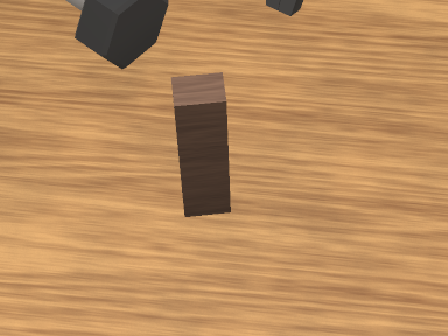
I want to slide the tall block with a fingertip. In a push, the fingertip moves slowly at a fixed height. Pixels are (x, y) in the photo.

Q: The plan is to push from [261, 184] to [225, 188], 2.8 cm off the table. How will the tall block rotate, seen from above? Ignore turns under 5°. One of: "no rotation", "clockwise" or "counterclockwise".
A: clockwise
